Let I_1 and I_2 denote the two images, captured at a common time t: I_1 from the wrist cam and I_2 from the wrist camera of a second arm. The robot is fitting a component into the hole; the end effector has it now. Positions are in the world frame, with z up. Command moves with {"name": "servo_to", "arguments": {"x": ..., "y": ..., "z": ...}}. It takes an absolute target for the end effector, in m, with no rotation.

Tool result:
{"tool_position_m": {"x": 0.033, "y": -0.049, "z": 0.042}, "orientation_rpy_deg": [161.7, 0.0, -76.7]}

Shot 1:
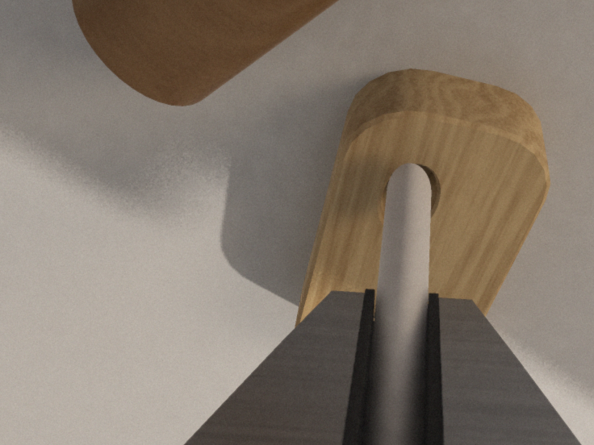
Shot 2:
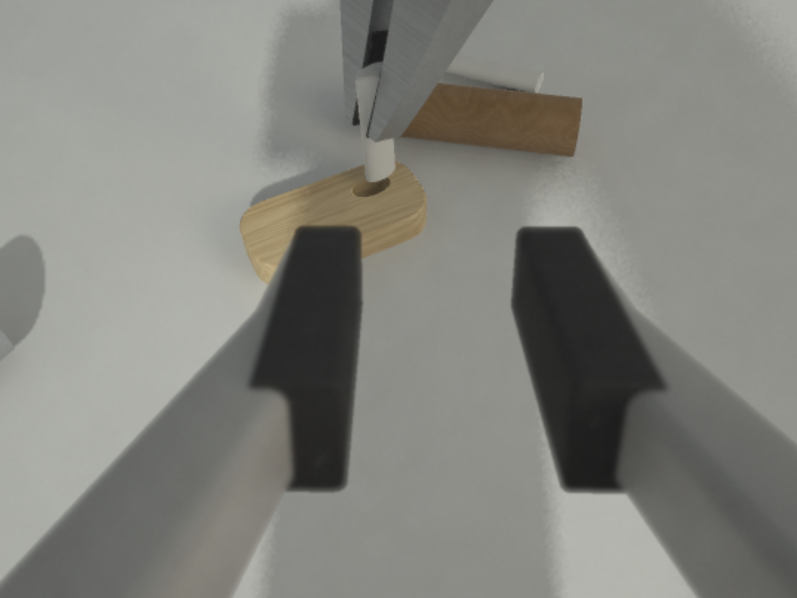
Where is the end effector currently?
{"x": 0.033, "y": -0.049, "z": 0.042}
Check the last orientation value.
[161.7, 0.0, -76.7]
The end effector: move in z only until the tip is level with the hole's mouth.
{"name": "servo_to", "arguments": {"x": 0.033, "y": -0.049, "z": 0.039}}
